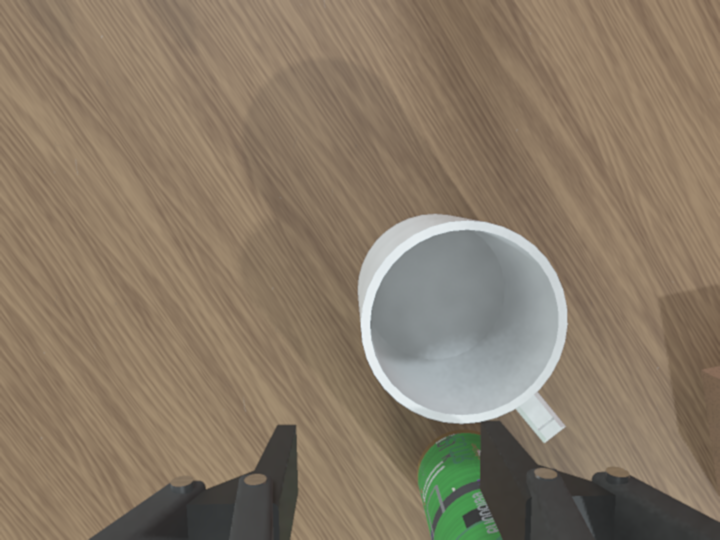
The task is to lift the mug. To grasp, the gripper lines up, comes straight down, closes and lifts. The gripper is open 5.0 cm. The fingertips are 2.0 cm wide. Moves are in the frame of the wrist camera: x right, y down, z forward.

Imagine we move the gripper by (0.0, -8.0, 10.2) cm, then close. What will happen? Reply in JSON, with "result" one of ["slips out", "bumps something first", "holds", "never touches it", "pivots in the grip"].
{"result": "bumps something first"}

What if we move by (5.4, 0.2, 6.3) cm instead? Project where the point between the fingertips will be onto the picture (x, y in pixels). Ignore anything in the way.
(520, 407)

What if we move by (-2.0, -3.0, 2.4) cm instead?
(323, 336)

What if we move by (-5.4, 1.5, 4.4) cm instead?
(229, 458)

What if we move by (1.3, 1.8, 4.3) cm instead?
(419, 468)

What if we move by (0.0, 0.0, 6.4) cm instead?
(381, 402)

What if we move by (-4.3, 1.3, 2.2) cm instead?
(247, 474)

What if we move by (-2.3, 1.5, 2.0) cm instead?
(310, 485)
